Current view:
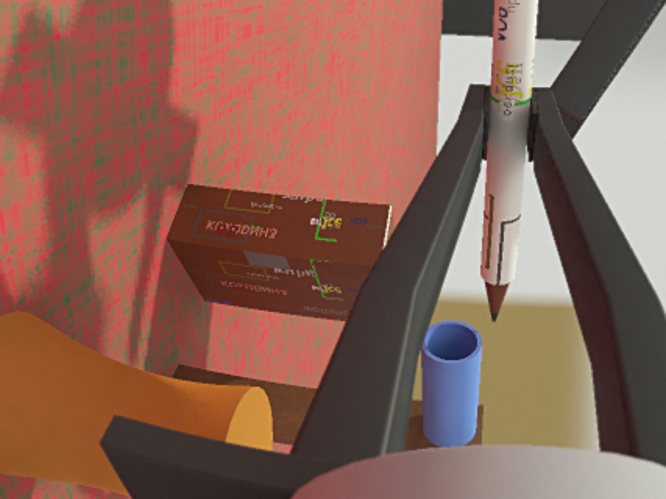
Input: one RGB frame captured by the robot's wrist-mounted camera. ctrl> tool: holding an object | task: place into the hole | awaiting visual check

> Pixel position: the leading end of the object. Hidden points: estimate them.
(493, 321)
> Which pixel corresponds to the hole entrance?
(451, 341)
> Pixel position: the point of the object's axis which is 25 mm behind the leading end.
(498, 265)
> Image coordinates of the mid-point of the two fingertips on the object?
(508, 109)
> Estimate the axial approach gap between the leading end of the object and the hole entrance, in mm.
2
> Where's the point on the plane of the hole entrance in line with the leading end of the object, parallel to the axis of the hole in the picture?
(493, 325)
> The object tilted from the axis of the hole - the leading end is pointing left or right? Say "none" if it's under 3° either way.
none
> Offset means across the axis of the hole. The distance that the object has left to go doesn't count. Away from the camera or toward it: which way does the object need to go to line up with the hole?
toward
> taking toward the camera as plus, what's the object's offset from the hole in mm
-8 mm
